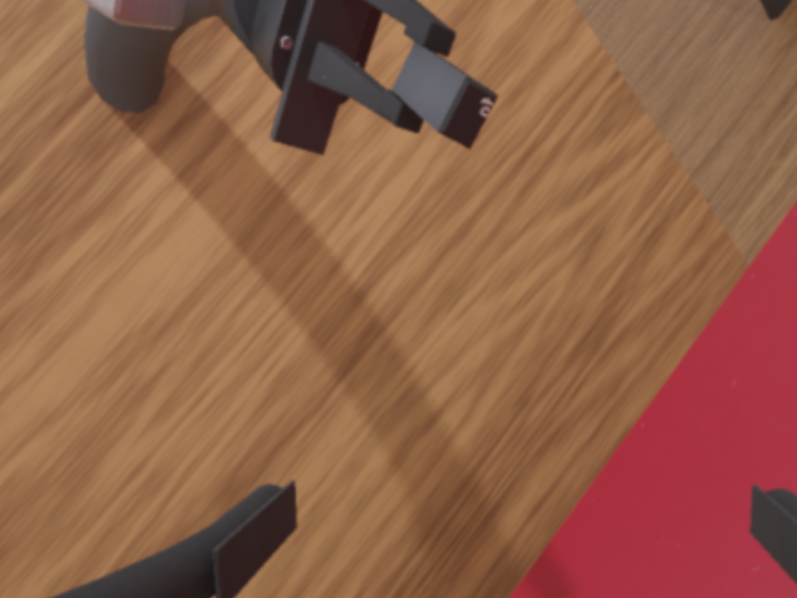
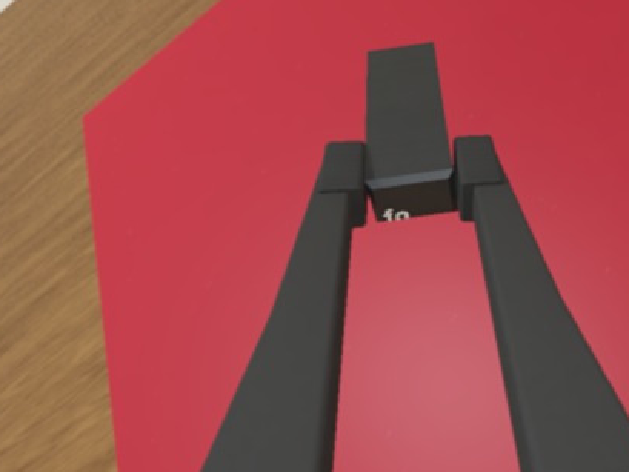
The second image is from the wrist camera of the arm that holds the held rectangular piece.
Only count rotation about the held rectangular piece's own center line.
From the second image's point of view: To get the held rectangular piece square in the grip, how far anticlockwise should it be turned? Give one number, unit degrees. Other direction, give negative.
-7

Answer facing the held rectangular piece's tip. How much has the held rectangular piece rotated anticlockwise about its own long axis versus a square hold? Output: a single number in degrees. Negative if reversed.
-7

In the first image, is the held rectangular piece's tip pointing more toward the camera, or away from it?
toward

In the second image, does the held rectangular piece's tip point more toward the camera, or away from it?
away

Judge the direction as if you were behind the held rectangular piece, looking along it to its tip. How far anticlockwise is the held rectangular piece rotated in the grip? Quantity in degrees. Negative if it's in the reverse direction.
7
